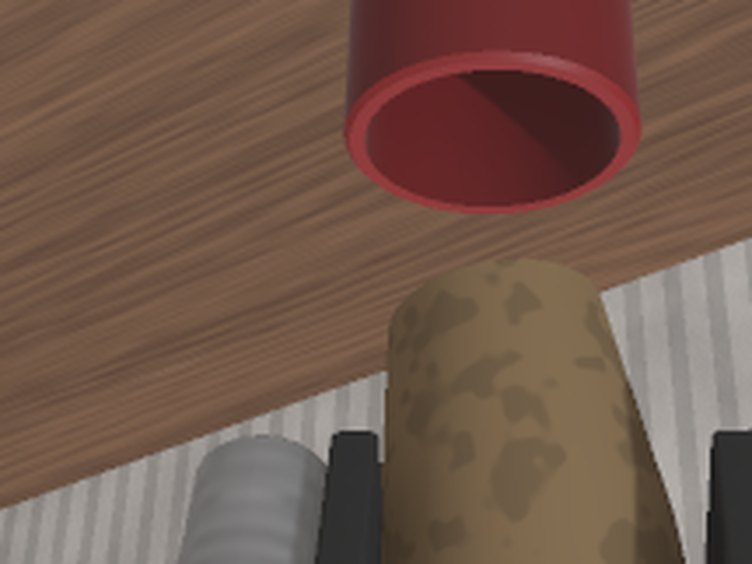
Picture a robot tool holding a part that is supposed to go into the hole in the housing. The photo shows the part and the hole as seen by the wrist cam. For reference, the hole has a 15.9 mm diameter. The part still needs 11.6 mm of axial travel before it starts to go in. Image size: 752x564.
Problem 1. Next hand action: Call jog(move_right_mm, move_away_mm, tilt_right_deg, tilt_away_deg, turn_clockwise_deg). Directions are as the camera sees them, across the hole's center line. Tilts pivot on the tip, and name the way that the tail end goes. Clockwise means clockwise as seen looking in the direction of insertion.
jog(0.0, 0.0, -7, 4, 0)
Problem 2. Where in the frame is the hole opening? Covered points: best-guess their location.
(493, 141)
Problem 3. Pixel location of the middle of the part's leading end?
(495, 319)
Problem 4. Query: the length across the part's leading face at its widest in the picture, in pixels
215 px
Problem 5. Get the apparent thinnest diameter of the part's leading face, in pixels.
112 px
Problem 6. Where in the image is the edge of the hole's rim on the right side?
(620, 139)
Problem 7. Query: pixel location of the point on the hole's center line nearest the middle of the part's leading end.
(495, 319)
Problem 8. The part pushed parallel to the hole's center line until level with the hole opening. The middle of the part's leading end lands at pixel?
(493, 141)
